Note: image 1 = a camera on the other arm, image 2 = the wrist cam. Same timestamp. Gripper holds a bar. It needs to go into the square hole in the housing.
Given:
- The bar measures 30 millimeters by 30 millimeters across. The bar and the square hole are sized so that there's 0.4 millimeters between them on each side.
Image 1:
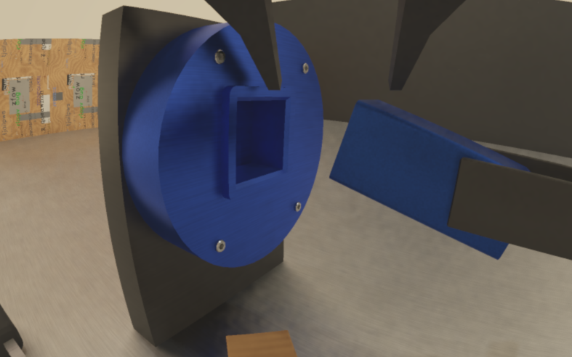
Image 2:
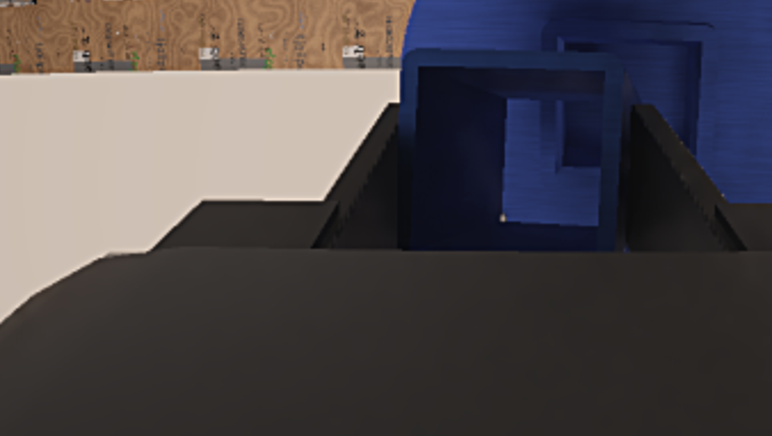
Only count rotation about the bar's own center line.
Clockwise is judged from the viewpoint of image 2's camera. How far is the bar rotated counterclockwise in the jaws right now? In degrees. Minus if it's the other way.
-2
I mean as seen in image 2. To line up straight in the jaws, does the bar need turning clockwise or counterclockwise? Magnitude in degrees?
Counterclockwise, 2 deg
